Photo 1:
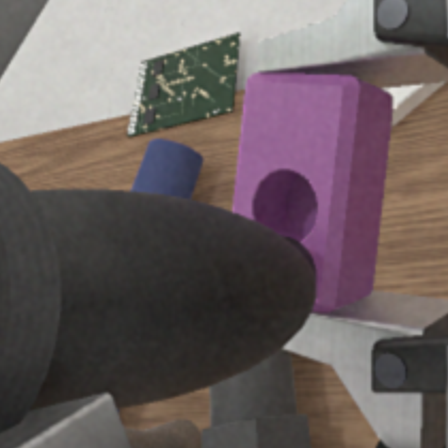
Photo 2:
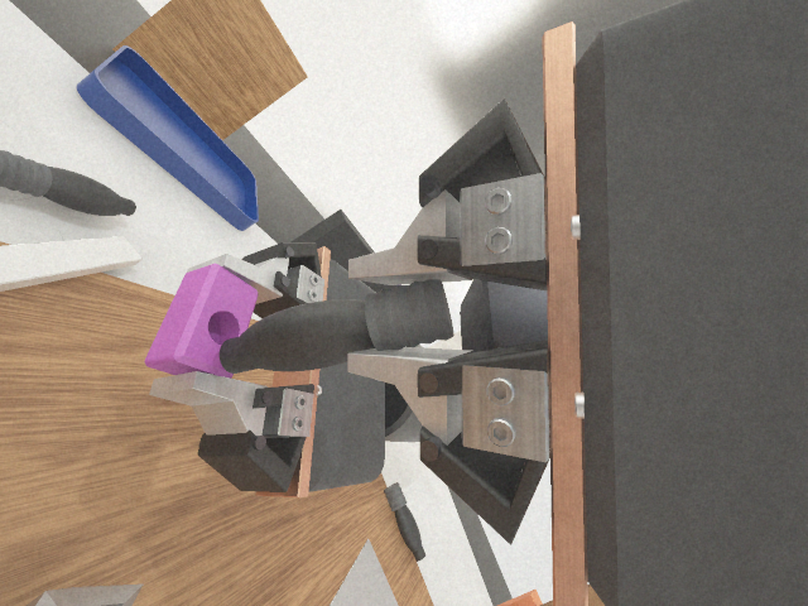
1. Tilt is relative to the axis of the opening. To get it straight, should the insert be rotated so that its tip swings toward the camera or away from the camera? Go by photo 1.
Toward the camera

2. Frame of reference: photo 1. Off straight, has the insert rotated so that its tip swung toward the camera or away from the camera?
Away from the camera

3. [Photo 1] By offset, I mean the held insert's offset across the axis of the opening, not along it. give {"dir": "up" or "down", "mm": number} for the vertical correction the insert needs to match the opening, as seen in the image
{"dir": "up", "mm": 10.1}

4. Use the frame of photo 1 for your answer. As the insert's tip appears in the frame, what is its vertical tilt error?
Tip tilted down
